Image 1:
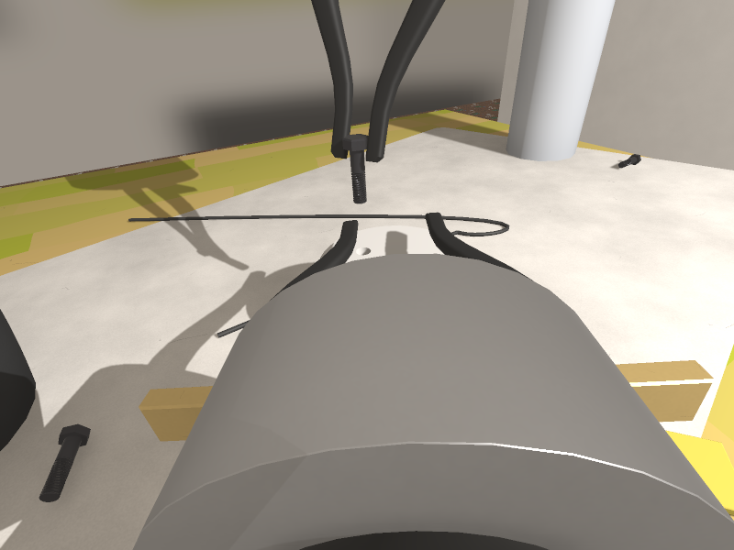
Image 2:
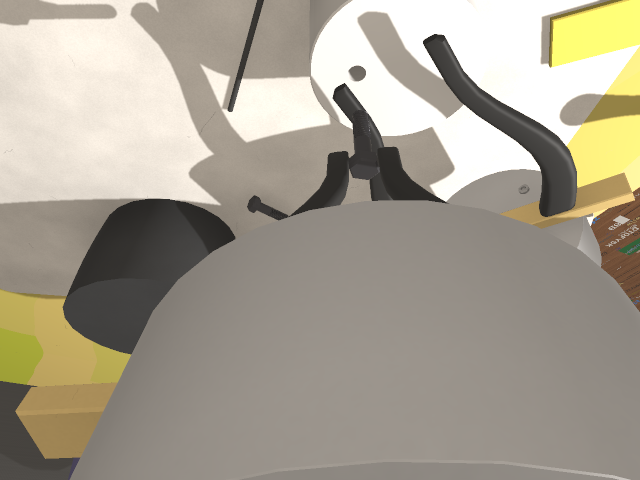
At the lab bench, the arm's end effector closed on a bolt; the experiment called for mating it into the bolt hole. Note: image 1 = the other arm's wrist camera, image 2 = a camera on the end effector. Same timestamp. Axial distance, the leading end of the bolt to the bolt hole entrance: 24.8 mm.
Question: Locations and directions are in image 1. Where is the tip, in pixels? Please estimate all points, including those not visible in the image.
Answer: (360, 201)
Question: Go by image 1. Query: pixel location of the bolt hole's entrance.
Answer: (363, 251)
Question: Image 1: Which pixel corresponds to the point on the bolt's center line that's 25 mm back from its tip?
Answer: (356, 141)
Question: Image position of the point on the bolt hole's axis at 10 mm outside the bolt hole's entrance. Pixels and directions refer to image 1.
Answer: (362, 232)
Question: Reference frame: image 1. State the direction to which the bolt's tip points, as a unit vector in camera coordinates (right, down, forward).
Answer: [0.06, 0.82, 0.57]
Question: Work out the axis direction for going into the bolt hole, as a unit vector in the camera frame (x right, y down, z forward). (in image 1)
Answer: [0.06, 0.82, 0.57]
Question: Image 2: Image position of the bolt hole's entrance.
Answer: (356, 73)
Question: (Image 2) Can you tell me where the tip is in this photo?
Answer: (360, 115)
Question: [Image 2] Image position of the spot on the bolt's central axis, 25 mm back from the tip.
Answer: (364, 166)
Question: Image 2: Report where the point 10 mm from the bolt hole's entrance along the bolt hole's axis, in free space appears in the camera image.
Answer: (358, 90)
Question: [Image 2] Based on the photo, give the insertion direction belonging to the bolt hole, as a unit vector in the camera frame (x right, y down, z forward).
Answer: [-0.01, -0.80, 0.60]
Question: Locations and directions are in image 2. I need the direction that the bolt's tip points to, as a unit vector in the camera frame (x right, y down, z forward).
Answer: [-0.01, -0.80, 0.60]
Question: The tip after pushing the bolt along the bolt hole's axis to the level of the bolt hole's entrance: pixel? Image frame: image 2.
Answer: (356, 73)
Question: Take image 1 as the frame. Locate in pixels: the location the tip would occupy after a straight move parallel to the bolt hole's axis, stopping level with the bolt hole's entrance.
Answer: (363, 251)
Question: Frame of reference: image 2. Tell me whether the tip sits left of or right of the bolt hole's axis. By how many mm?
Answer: 0.0 mm
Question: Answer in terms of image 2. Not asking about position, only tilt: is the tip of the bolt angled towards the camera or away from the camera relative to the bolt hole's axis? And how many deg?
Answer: 0°
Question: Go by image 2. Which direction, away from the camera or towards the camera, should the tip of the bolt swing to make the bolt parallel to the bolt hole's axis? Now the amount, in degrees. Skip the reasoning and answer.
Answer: 0°
